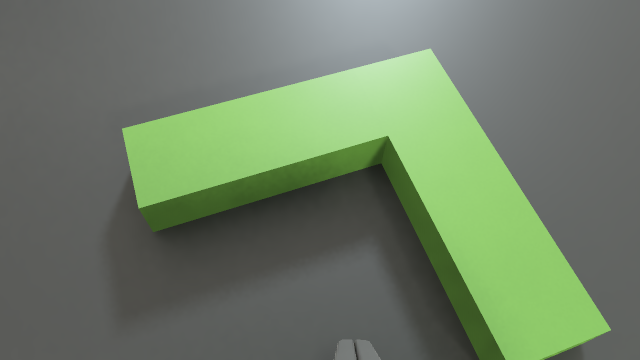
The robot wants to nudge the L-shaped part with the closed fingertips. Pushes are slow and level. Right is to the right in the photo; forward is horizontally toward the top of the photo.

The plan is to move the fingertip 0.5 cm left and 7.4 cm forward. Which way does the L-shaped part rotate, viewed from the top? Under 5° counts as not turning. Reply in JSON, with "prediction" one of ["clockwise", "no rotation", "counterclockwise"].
{"prediction": "clockwise"}

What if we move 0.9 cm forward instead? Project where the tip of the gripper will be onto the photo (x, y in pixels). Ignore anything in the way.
(352, 308)
